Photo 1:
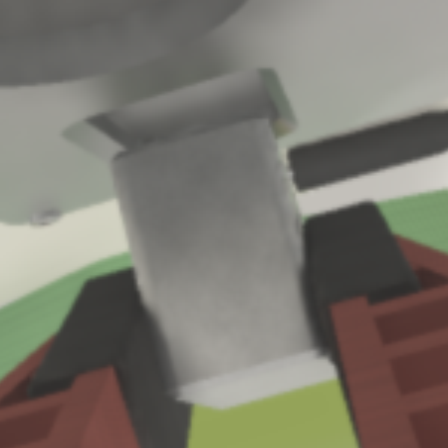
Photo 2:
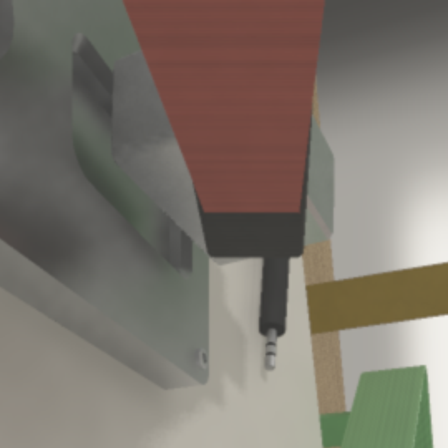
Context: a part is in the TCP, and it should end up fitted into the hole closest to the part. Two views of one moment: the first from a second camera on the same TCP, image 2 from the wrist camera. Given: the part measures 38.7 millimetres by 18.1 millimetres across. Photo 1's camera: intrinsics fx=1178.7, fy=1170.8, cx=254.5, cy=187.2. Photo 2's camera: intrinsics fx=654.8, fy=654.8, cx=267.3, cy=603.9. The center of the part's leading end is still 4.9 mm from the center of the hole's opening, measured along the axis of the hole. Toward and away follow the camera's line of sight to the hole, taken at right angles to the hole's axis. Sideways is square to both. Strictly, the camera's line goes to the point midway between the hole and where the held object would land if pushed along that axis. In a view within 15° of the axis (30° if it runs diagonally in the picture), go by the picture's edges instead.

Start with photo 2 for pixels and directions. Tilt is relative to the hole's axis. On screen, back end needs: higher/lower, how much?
Lower, 3°
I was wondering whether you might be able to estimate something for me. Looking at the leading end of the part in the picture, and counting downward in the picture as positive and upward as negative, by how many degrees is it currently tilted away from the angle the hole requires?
+3°
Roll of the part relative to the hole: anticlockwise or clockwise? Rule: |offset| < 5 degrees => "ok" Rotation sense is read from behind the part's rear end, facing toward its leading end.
ok
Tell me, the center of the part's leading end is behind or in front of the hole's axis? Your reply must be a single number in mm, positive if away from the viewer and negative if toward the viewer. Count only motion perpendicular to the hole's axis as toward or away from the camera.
+2.4
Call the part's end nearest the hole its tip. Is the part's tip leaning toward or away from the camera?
It's leaning away from the camera.
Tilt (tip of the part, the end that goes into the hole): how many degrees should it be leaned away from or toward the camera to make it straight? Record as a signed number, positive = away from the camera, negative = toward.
-5°
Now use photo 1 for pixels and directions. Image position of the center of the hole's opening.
[194, 130]
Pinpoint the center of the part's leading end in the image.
[209, 171]
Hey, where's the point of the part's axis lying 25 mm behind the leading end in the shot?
[262, 367]
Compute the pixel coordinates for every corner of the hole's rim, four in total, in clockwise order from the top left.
[72, 126], [254, 70], [287, 133], [149, 175]
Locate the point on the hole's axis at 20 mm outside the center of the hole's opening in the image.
[239, 288]
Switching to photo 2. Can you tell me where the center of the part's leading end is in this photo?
[171, 177]
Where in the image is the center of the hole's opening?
[142, 174]
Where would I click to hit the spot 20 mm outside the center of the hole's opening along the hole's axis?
[237, 150]
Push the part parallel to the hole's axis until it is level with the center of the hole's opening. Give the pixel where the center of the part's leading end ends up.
[149, 182]
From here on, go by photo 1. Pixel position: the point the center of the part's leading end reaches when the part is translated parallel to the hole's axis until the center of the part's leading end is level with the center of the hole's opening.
[199, 134]
